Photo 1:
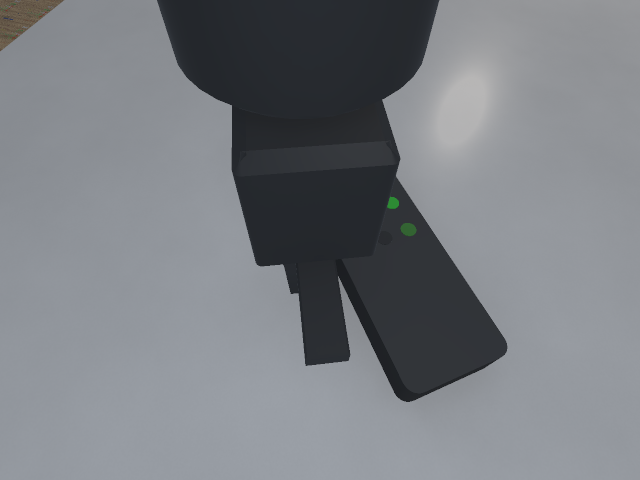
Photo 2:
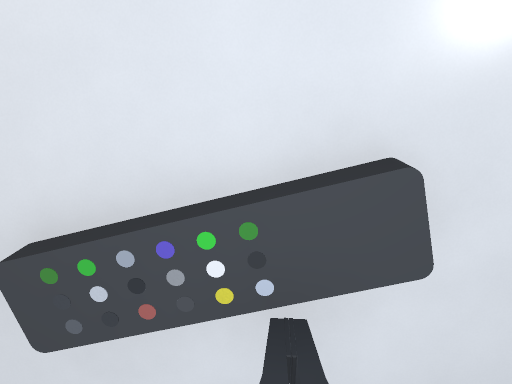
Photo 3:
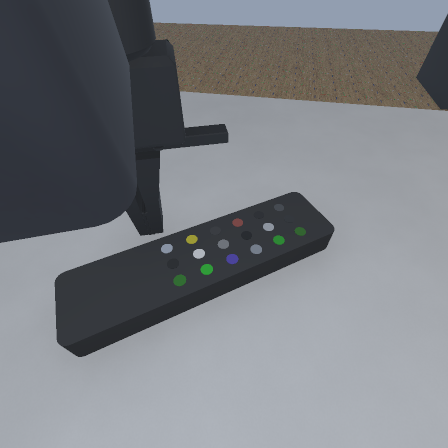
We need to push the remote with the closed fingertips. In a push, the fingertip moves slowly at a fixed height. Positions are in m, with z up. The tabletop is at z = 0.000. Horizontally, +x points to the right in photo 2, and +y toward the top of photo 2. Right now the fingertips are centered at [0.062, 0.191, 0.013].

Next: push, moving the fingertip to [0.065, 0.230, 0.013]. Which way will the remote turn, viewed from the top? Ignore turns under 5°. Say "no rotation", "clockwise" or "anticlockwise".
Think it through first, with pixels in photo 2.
The push goes from [287, 332] to [297, 245].
In photo 2, it goes mostly up.
The center of mass is at [209, 259]. Projected to the push's height, it's at [207, 265].
The push's line passes right of the center of mass.
Pushing up, right of the center of mass, turns it counterclockwise.
Answer: anticlockwise
